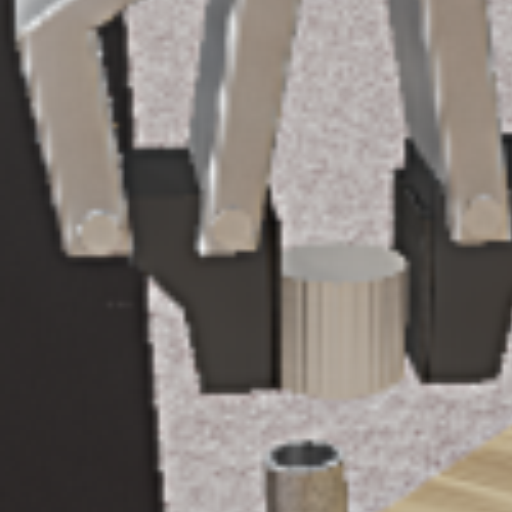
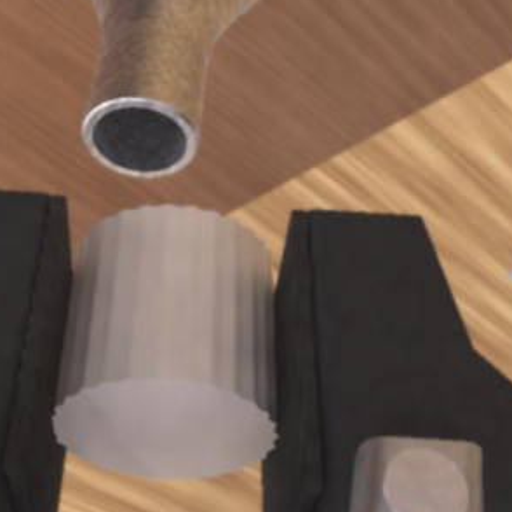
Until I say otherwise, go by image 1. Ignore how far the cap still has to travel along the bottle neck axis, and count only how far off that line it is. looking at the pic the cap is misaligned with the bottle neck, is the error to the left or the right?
to the right
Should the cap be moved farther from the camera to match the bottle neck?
Yes
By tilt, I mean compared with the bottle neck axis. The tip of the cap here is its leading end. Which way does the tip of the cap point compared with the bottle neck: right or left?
Left
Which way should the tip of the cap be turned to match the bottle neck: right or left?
Right
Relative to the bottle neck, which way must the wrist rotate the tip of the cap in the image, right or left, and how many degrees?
Right, 2.8 degrees
